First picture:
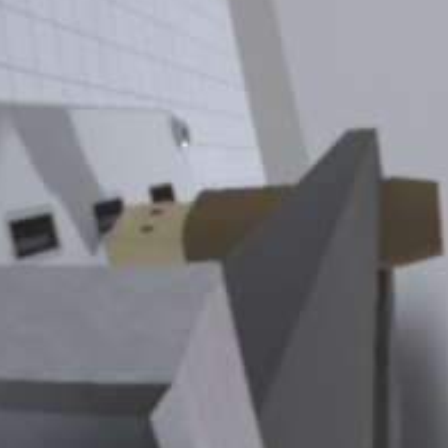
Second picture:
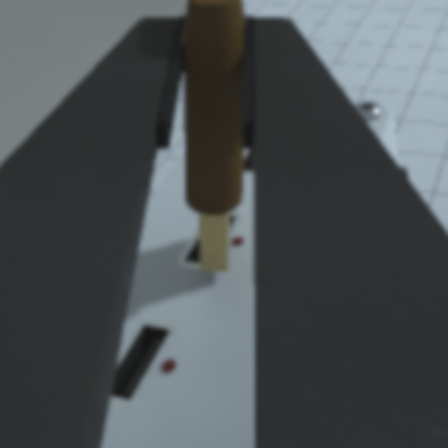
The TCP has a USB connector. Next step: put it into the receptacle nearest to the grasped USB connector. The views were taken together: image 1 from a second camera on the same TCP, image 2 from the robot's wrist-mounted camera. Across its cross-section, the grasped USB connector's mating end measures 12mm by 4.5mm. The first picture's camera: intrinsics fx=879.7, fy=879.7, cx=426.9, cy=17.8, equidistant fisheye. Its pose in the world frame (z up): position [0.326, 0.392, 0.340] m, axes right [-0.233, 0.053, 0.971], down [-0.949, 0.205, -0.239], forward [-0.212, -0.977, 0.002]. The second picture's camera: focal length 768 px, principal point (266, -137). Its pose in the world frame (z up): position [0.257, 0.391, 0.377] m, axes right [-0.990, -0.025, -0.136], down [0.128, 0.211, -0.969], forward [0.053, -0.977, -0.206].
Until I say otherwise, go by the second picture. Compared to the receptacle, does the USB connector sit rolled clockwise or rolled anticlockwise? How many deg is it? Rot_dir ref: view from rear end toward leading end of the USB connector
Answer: Anticlockwise, 21°
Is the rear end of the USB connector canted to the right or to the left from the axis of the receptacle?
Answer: Right
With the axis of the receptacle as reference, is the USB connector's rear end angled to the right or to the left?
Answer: Right
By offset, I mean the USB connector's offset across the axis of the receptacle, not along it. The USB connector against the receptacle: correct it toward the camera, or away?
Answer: away
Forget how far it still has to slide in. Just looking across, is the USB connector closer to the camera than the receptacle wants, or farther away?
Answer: closer
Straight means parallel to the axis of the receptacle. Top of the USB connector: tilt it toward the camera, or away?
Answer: Away
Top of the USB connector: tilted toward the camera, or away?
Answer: Toward
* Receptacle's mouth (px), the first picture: (110, 215)
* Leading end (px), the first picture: (118, 235)
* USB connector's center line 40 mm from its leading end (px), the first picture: (391, 221)
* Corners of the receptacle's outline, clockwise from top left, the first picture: (91, 203), (121, 197), (128, 226), (98, 235)
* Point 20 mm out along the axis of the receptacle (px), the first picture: (234, 189)
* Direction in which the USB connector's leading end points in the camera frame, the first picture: [-1.00, 0.09, 0.00]
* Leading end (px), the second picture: (215, 245)
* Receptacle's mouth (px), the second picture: (211, 238)
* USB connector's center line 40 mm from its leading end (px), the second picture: (214, 27)
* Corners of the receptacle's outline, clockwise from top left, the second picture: (213, 213), (236, 216), (208, 265), (183, 261)
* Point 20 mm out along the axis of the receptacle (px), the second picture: (193, 135)
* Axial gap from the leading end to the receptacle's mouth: 2.1 mm
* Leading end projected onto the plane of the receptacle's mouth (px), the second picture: (217, 256)
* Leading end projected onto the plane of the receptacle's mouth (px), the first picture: (105, 238)
